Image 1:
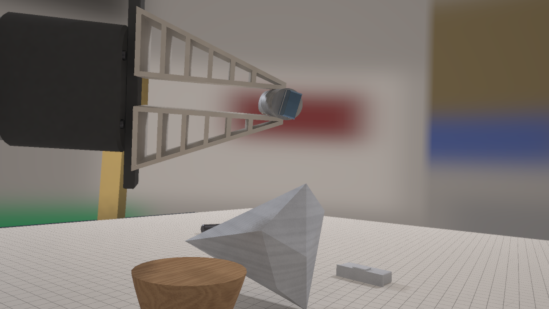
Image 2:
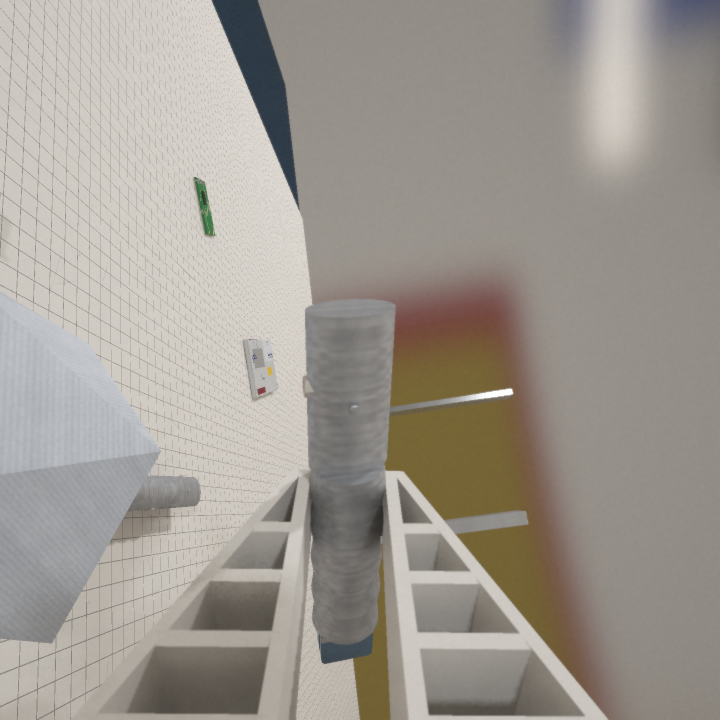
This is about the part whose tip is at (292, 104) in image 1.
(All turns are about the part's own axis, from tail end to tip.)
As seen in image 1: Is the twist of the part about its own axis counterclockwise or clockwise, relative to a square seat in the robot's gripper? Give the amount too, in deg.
13 degrees clockwise
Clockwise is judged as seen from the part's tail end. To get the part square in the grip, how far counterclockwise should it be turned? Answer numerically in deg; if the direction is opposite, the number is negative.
-13
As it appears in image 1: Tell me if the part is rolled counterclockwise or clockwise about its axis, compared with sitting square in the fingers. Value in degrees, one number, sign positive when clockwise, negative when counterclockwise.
13
